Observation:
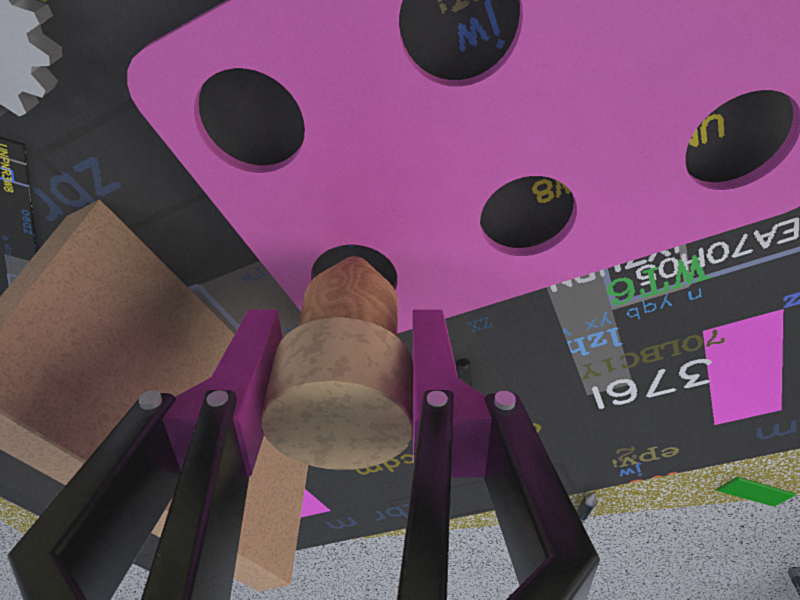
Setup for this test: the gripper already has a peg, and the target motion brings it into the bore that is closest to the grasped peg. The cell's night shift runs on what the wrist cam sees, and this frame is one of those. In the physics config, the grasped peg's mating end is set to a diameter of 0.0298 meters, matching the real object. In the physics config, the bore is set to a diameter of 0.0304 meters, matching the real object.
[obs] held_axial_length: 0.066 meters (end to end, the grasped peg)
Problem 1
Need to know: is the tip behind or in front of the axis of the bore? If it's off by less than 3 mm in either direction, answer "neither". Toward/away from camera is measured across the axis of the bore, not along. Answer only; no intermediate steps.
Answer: In front

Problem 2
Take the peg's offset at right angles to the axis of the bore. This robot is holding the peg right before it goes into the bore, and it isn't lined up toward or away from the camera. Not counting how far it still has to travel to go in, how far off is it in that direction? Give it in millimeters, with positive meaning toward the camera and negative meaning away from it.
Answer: +6 mm

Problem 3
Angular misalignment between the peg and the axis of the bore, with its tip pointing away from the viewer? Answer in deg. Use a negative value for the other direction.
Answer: 0

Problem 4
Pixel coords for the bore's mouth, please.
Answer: [354, 279]

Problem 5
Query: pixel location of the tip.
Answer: [355, 267]

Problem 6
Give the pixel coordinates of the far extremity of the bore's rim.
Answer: [351, 310]

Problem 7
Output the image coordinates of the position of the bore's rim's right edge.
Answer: [397, 284]

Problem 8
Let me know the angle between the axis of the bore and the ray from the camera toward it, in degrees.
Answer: 41 degrees

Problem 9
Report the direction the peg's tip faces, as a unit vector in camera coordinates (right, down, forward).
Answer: [0.01, -0.68, 0.73]

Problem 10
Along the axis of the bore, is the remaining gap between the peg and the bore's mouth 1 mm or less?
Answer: Yes

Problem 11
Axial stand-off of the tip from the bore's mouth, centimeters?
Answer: 0.0 cm

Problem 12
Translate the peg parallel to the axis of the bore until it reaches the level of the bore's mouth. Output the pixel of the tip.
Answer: [355, 266]

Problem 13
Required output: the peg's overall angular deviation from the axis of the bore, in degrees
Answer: 0 degrees
